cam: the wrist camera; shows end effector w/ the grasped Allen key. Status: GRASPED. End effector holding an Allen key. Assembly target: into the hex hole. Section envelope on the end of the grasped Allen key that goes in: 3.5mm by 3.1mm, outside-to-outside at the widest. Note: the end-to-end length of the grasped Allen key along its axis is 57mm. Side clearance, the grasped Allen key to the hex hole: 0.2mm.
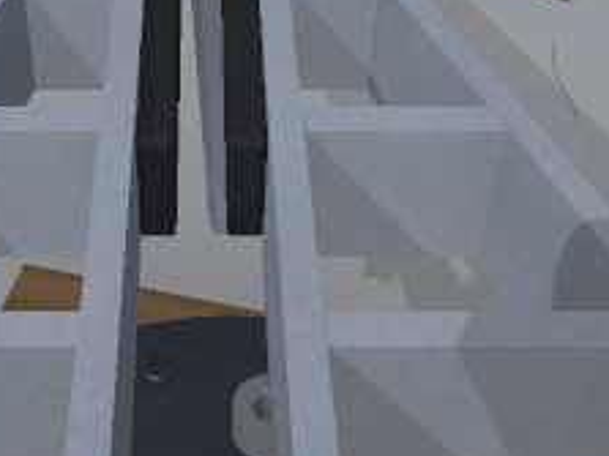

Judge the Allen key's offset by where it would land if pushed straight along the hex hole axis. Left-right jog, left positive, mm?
-6 mm
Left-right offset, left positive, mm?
6 mm
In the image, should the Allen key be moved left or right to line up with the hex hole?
Right
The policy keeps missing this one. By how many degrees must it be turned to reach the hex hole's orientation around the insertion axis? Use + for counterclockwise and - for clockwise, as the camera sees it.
-13°
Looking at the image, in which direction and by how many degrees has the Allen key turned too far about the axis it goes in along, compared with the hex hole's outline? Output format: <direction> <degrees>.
counterclockwise 13
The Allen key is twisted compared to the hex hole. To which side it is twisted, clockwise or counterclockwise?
Counterclockwise
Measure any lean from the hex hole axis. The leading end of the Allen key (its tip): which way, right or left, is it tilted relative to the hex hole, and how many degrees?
Right, 5°
